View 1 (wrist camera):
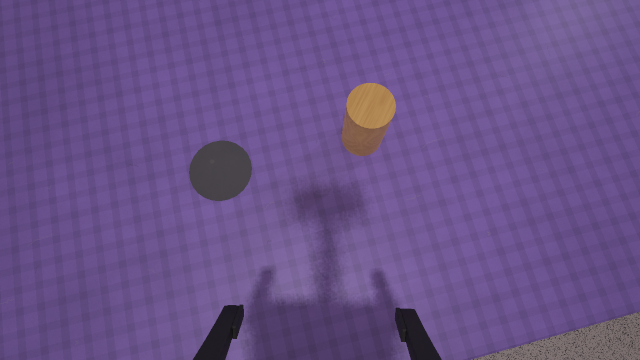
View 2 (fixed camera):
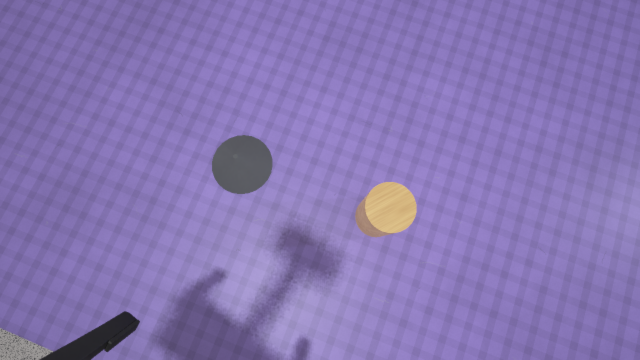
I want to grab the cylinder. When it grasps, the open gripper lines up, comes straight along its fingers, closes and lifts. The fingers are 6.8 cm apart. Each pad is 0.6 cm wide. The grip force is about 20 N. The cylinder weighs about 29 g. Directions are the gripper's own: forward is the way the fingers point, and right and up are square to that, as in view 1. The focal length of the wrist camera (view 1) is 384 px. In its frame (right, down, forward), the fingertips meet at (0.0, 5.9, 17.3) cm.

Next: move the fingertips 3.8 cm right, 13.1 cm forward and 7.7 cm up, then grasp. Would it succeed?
Yes

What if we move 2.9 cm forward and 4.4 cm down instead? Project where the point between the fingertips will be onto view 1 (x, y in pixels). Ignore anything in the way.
(318, 346)
